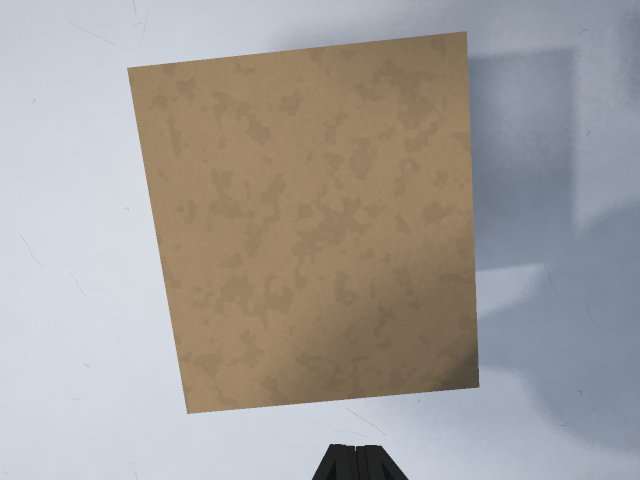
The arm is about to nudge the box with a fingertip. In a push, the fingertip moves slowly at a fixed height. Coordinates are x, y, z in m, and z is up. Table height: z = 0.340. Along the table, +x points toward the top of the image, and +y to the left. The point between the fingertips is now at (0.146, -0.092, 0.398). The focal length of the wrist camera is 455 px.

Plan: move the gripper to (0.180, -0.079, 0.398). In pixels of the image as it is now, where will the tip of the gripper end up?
(298, 331)

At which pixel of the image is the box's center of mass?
(317, 211)

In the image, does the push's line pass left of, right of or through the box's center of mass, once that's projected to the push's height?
Left of it

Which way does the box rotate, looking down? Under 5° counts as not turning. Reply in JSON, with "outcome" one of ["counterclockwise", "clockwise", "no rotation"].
{"outcome": "clockwise"}

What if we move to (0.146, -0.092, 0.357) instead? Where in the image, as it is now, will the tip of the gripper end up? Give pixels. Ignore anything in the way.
(345, 380)

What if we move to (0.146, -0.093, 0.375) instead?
(353, 411)

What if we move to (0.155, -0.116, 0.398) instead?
(458, 430)
